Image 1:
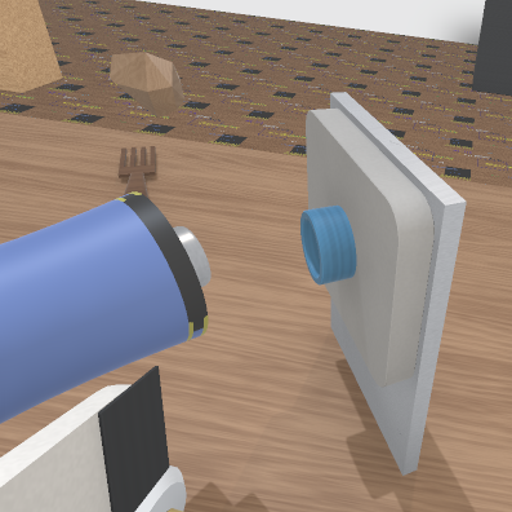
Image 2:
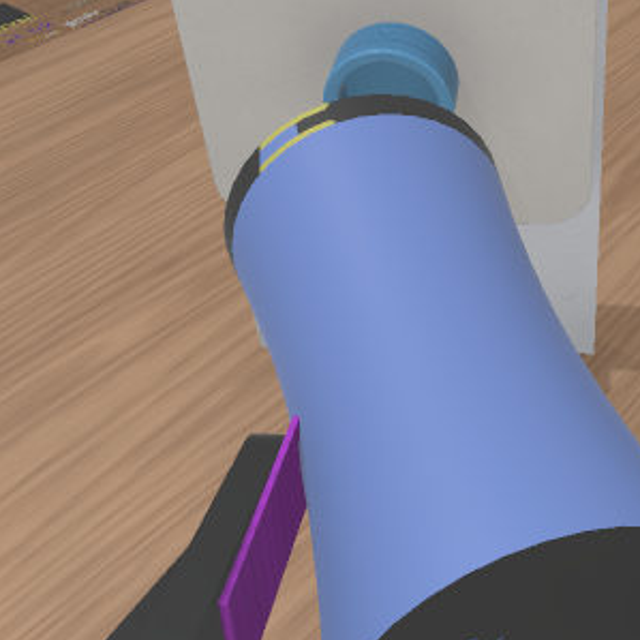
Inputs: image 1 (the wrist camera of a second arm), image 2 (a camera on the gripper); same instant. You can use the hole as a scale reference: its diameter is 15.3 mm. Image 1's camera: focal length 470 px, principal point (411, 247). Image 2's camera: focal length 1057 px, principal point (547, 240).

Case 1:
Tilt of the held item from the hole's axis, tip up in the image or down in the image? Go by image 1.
Up
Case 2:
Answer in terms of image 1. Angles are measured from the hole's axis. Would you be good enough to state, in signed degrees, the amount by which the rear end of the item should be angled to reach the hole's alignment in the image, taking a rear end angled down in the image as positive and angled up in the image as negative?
-12°
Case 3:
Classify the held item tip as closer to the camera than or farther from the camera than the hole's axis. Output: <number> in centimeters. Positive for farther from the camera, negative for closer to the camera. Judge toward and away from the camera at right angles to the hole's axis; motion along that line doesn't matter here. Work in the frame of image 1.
-0.30
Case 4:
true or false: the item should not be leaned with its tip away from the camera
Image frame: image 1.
true
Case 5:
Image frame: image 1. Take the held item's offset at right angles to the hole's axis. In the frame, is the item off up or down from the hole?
up
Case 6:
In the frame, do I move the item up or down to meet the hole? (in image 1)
down
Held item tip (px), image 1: (194, 255)
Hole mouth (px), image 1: (310, 248)
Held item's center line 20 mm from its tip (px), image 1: (98, 293)
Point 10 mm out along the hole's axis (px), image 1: (271, 255)
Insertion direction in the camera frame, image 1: [0.89, -0.19, 0.41]
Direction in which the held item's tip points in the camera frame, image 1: [0.66, -0.37, 0.65]
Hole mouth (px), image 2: (388, 108)
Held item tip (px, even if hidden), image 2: (356, 188)
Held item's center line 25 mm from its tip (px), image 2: (405, 312)
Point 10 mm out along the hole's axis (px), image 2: (377, 145)
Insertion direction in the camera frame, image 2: [0.03, -0.62, 0.78]
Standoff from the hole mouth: 2.71 cm
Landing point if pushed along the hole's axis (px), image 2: (387, 81)
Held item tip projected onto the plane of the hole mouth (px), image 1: (310, 234)
